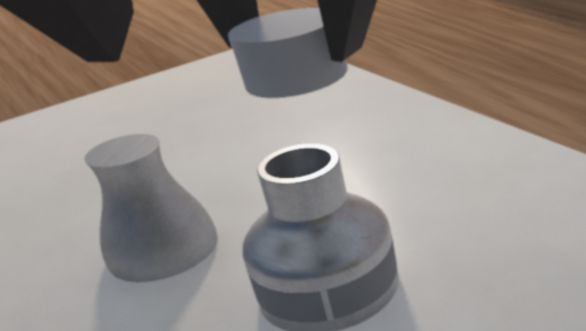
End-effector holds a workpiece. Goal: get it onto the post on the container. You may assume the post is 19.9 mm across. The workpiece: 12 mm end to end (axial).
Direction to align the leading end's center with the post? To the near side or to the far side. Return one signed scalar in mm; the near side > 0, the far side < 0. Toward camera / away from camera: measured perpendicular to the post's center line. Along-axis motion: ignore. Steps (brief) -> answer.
Leading end at (297, 78), post at (298, 162)
Gap along the axis ≈ 19.4 mm
Pushed straight on, it lands at (315, 154)
Its miss has a component of 4.5 px to the far side
Scale that way ≈ 1.81 px/mm
Offset = 4.5 / 1.81 = 2.5 mm
So: 2.5
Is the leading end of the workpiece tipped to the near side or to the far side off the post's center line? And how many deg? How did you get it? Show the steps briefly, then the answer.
If it were straight, the workpiece would be seen about 70° from end-on
It's seen about 72° from end-on
Its top leans 72 - 70 = 2° to the far side, so its leading end points to the near side
So: 2° to the near side
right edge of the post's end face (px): (338, 154)
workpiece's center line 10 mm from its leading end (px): (285, 34)
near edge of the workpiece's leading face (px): (302, 95)
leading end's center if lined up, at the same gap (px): (279, 85)
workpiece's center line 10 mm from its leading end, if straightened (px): (287, 34)
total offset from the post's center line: 5.0 mm
